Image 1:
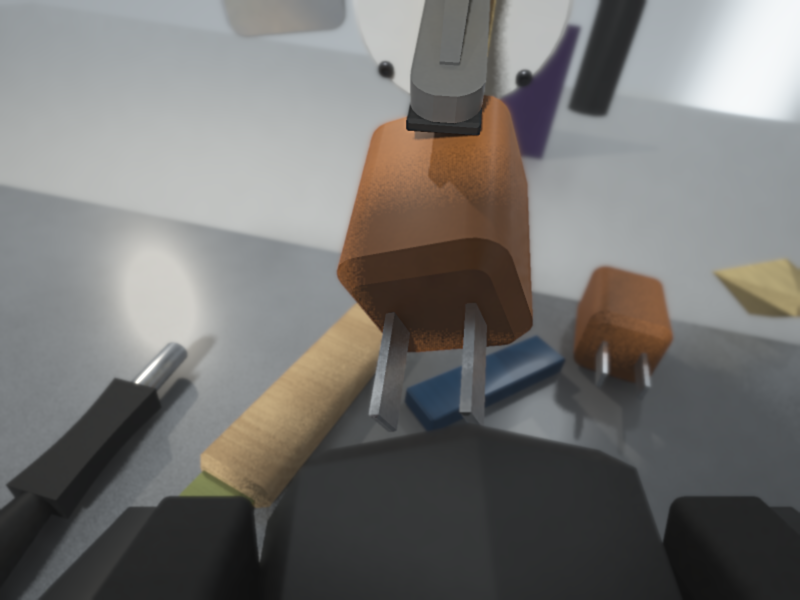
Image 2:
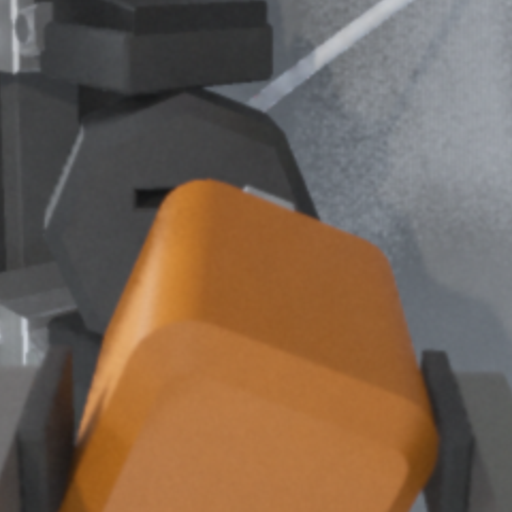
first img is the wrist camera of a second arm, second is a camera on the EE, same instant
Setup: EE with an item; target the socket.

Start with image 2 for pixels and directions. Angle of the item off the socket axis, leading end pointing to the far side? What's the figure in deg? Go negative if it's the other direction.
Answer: -4
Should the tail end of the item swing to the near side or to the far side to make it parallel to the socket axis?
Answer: Near side
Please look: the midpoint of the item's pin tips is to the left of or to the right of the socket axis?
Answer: Right
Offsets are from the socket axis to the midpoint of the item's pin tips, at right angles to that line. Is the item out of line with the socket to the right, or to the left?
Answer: right
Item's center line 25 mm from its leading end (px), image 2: [246, 338]
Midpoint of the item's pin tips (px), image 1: [425, 424]
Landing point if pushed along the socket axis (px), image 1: [429, 517]
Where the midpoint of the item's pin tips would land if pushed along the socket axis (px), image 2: [235, 218]
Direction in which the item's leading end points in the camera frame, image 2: [0.00, -0.30, 0.95]
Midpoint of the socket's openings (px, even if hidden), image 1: [466, 487]
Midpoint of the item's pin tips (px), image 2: [247, 242]
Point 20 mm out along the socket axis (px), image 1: [451, 331]
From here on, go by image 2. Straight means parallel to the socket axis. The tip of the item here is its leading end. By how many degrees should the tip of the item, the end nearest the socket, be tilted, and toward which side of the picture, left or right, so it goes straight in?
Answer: 11° to the left
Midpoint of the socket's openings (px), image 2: [163, 244]
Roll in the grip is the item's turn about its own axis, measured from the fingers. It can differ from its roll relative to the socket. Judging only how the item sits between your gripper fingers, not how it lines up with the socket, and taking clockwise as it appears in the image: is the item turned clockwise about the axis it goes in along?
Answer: Yes
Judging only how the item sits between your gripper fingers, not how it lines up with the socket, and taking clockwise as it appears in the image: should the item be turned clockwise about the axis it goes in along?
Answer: No
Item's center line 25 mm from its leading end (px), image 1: [440, 275]
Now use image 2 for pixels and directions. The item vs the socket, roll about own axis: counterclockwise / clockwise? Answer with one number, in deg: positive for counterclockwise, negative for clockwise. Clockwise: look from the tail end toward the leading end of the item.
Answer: -22
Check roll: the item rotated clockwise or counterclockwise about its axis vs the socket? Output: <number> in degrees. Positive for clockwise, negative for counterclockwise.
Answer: 22
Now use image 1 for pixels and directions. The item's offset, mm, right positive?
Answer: -4.2 mm
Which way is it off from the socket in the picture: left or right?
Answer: Left
